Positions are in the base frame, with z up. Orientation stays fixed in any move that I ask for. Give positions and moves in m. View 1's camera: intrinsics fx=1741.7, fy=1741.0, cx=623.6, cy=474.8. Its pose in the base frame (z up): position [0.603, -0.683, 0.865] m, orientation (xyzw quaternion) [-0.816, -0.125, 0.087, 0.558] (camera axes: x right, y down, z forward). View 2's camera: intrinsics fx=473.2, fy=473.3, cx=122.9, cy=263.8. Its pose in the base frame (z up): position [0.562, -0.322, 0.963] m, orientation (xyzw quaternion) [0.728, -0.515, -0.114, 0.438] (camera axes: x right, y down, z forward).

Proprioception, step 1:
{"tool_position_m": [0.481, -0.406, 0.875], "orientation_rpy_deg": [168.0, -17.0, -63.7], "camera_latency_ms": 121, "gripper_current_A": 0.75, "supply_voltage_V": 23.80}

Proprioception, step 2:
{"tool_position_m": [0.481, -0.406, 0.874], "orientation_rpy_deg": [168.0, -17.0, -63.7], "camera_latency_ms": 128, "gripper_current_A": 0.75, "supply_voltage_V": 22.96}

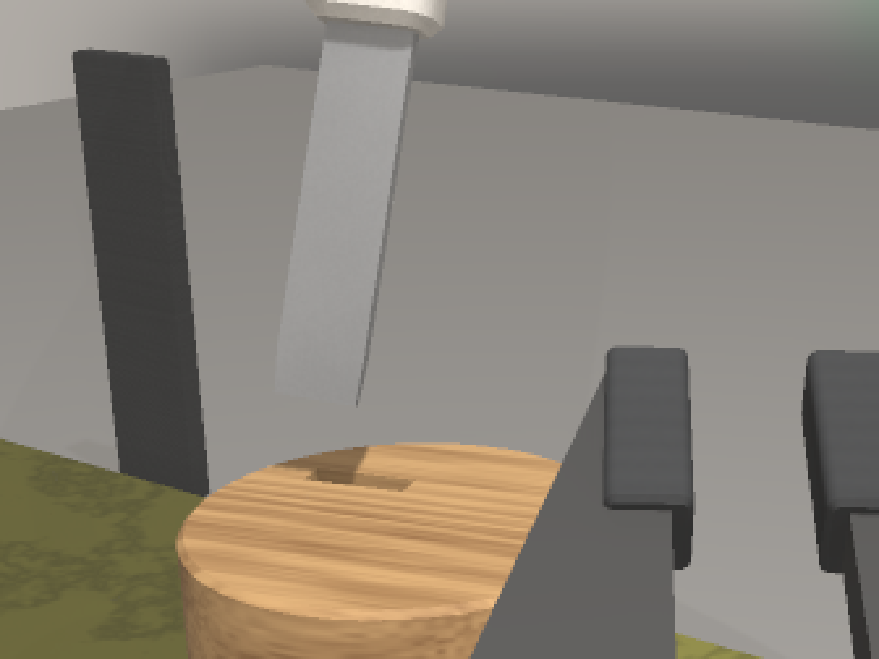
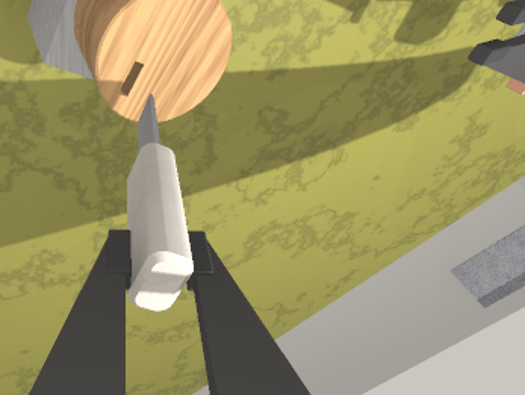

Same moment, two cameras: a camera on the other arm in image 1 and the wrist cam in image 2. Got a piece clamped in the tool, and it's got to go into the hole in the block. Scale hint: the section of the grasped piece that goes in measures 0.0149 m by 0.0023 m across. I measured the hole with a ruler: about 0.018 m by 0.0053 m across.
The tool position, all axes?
[0.481, -0.406, 0.874]
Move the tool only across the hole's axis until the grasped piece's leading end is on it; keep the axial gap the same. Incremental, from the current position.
[0.004, 0.005, 0.000]
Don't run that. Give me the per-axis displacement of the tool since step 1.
[0.000, 0.000, -0.001]
